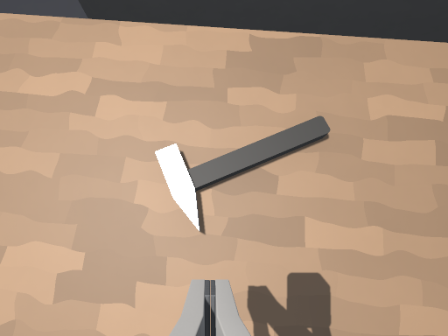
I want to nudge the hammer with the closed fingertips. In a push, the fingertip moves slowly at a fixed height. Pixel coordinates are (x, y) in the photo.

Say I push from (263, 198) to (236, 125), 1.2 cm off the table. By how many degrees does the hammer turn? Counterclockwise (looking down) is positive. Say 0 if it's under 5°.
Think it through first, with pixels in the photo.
In the photo, it goes mostly up.
The center of mass is at (188, 178).
The push's line passes right of the center of mass.
Pushing up, right of the center of mass, turns it counterclockwise.
Answer: 39
